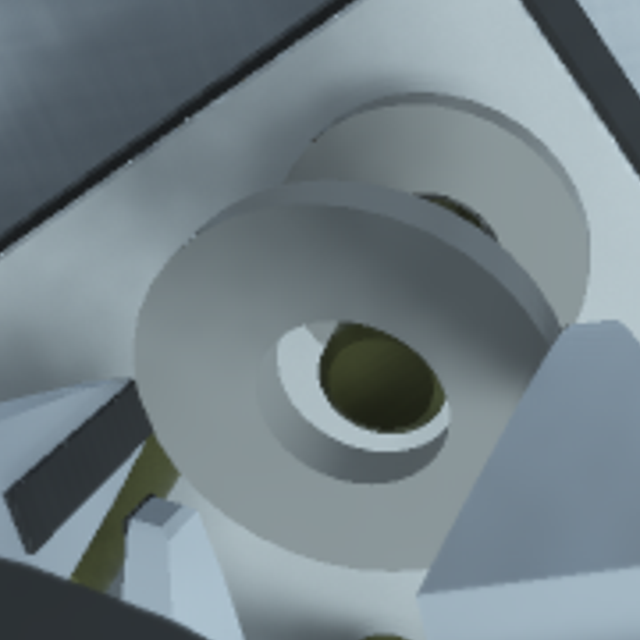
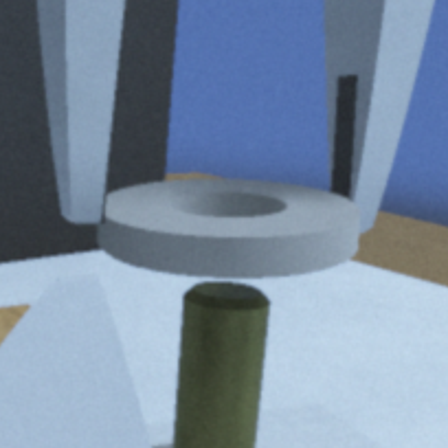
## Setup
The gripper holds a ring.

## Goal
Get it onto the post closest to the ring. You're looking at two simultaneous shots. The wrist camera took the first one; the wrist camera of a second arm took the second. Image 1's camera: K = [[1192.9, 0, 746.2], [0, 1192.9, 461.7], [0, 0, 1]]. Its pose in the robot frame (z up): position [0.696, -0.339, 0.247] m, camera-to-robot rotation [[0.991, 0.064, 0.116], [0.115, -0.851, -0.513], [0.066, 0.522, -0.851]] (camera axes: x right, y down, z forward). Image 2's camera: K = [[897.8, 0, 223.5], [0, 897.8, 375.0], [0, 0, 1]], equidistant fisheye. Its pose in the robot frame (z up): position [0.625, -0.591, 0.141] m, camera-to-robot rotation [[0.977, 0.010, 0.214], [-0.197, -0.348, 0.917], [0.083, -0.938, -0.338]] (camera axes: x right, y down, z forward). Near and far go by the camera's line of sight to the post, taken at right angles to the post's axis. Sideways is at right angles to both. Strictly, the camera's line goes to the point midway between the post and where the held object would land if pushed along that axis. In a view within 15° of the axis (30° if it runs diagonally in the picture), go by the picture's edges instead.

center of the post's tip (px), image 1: (381, 385)
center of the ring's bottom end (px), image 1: (370, 375)
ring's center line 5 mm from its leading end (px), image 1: (359, 395)
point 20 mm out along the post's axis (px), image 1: (350, 460)
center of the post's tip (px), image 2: (227, 289)
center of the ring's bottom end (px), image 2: (227, 240)
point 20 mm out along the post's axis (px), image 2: (236, 191)
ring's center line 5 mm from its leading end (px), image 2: (228, 216)
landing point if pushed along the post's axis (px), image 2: (224, 281)
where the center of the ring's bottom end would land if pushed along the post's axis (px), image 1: (383, 345)

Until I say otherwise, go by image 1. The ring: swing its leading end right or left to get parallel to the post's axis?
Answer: left

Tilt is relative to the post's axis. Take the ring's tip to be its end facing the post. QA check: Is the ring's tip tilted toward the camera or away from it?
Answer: The tip is tilted 4° toward the camera.

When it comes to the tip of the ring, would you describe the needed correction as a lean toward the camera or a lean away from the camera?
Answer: Away

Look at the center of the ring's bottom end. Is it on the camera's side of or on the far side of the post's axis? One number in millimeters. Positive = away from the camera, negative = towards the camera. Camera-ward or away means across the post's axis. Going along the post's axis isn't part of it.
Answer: -6

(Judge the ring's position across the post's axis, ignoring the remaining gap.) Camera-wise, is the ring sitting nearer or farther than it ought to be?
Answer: nearer
